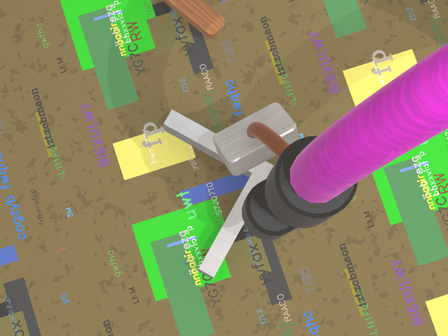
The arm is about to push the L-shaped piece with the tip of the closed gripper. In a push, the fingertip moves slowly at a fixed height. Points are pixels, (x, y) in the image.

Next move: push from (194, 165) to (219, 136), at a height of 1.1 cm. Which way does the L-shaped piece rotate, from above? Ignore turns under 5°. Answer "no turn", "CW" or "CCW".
CW
